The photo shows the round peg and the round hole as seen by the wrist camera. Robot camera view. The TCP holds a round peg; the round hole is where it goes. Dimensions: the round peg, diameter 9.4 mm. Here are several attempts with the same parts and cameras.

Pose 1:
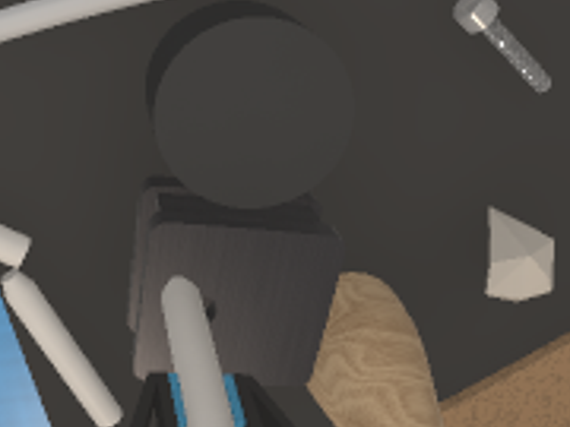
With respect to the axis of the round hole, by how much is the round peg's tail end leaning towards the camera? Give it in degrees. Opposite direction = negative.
0
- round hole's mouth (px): (198, 311)
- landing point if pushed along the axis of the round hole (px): (176, 279)

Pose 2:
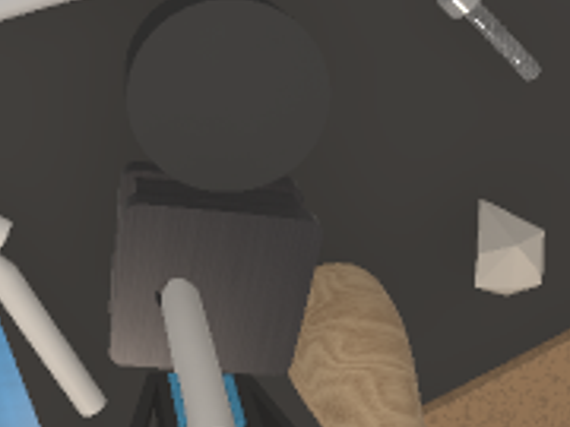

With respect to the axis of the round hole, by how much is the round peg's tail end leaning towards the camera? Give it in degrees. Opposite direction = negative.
-1
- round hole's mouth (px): (173, 295)
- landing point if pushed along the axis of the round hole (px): (175, 277)

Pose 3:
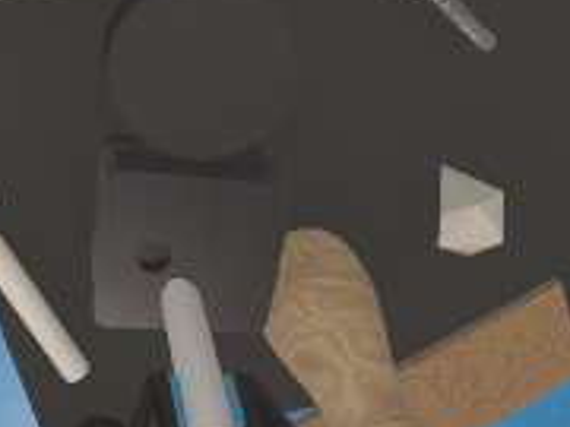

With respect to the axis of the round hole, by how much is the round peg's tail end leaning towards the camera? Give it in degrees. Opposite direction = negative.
0
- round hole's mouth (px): (154, 257)
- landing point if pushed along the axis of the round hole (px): (168, 249)

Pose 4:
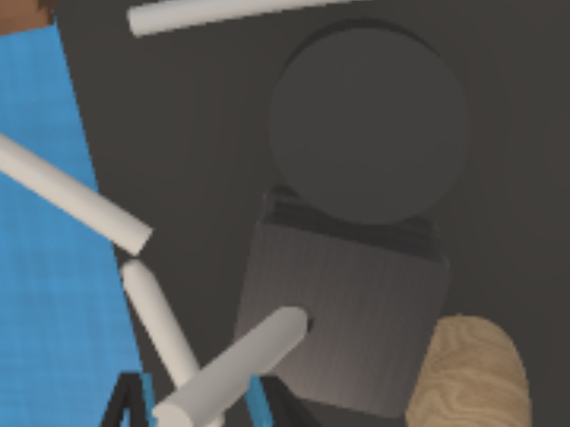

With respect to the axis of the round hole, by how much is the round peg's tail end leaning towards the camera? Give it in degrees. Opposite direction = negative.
4
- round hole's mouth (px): (296, 320)
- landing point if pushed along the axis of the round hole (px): (298, 306)

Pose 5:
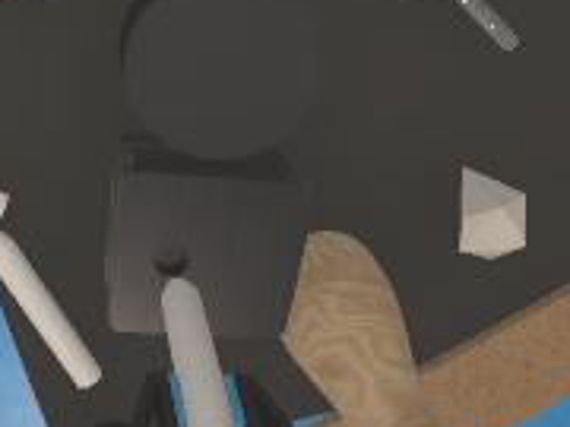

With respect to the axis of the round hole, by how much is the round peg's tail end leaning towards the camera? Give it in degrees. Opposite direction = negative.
0
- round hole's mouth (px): (171, 261)
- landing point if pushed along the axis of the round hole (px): (171, 260)
